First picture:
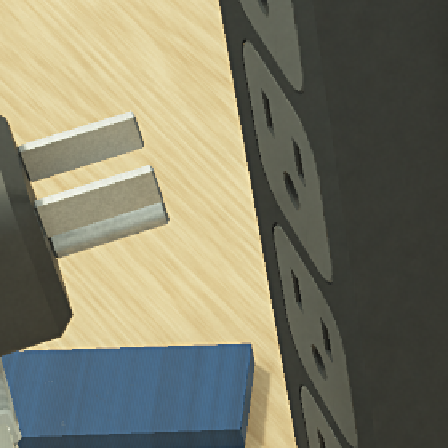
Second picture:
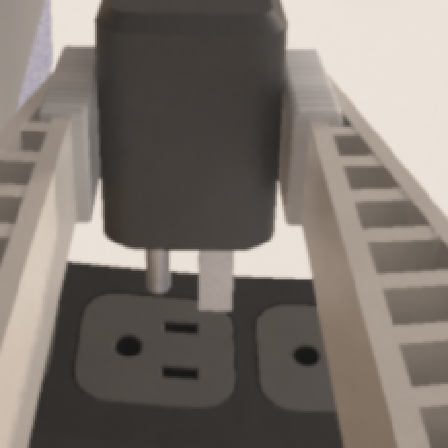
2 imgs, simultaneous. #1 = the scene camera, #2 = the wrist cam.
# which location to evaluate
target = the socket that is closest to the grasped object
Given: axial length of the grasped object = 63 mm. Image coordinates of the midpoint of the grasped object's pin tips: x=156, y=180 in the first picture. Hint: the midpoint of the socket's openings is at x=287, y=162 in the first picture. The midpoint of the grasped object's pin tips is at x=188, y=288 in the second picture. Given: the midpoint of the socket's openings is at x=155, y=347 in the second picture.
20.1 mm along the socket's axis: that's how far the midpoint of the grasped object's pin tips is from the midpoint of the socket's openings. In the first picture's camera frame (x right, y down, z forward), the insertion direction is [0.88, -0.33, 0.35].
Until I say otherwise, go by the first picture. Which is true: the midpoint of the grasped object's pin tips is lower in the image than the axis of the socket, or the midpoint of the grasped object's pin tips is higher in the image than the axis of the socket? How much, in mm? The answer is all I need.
Higher, 3.8 mm

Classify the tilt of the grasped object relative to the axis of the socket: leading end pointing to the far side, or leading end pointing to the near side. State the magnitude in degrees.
Near side, 8°

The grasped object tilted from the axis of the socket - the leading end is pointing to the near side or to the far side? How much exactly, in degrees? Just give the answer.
Near side, 8°

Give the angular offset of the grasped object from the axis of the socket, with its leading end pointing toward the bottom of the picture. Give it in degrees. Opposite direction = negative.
+1

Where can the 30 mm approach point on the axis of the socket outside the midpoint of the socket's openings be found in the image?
x=98, y=227

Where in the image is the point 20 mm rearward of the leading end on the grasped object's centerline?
x=24, y=221

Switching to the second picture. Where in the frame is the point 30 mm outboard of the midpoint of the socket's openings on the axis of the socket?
x=166, y=251

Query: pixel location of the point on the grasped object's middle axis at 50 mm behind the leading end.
x=191, y=59

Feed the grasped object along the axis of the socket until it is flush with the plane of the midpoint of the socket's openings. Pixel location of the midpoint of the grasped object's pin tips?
x=179, y=349

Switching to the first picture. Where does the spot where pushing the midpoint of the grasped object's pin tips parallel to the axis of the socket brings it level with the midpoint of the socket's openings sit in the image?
x=283, y=137

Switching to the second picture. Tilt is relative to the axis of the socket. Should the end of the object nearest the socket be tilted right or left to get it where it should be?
left

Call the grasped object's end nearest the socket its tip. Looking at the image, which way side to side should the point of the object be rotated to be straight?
Left

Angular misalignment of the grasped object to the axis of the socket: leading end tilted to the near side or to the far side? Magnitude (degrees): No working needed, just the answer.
Near side, 7°

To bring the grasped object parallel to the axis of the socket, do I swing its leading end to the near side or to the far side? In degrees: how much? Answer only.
Far side, 7°
